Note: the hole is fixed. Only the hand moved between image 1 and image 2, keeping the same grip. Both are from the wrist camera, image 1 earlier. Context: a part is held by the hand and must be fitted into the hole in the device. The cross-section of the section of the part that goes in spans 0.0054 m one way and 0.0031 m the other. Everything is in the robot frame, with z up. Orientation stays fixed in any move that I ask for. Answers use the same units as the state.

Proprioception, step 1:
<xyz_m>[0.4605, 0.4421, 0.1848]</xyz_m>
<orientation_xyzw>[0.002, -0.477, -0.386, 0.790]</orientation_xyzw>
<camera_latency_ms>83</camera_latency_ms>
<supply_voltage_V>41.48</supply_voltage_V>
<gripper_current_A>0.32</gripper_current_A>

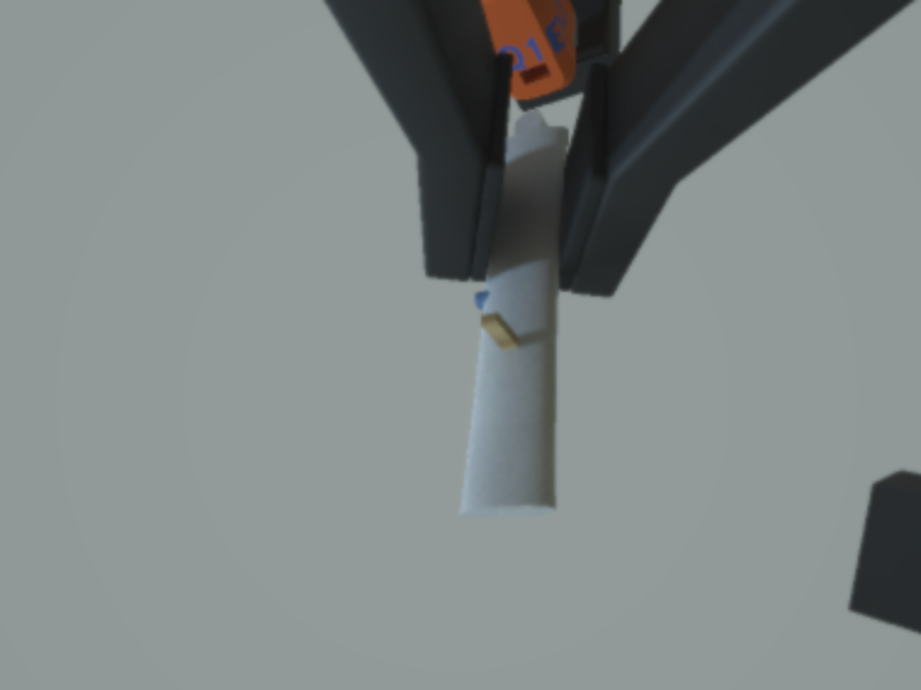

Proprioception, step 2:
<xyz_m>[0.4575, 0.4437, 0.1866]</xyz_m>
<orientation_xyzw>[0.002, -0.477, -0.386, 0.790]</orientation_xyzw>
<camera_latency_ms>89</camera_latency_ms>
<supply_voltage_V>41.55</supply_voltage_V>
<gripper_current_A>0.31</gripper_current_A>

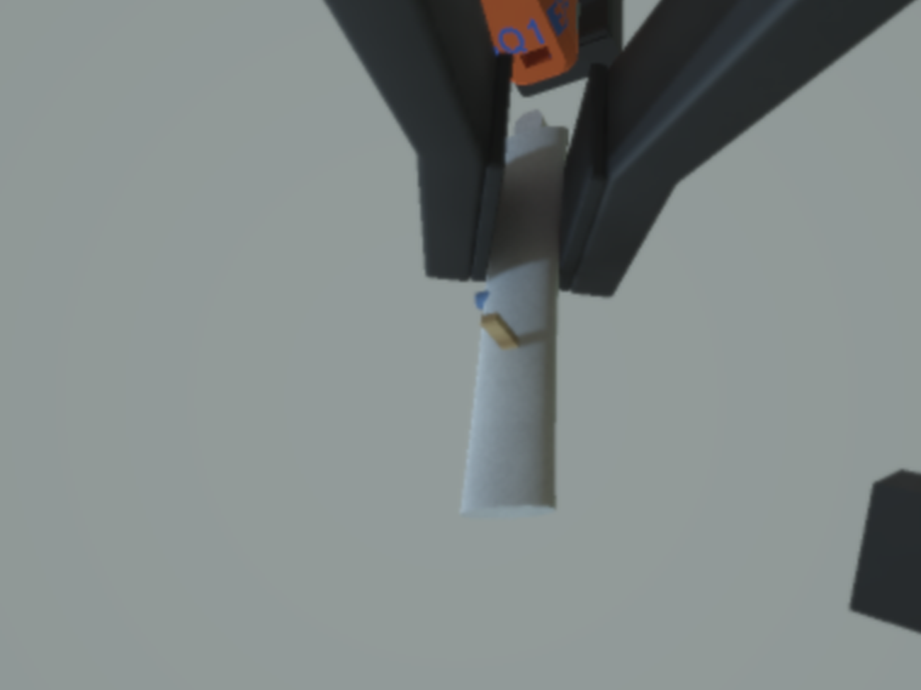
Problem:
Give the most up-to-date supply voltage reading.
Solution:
41.55 V

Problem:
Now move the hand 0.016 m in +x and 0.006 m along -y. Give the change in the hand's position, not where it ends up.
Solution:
[0.0160, -0.0060, 0.0000]
